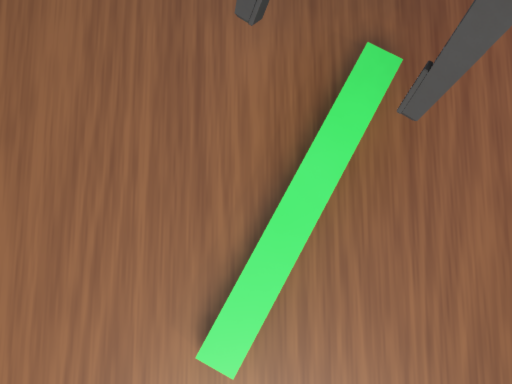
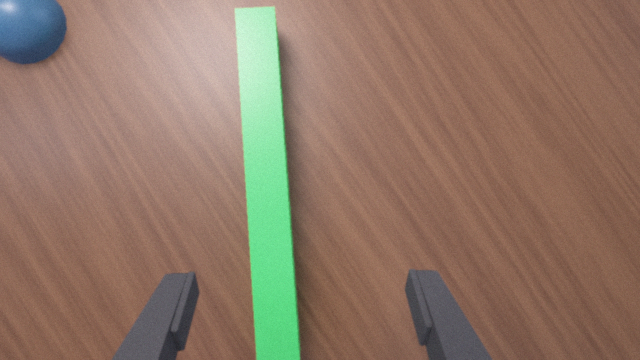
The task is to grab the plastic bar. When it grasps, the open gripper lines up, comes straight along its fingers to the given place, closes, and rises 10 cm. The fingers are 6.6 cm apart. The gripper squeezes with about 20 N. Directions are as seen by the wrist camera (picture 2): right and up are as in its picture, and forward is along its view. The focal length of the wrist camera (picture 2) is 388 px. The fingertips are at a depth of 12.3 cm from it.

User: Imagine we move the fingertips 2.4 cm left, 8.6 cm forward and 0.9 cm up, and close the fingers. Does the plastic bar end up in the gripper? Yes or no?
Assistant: Yes

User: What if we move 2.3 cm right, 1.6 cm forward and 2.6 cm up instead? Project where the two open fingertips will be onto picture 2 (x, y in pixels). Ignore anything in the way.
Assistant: (278, 195) and (460, 194)

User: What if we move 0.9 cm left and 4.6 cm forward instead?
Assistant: (211, 253) and (363, 252)
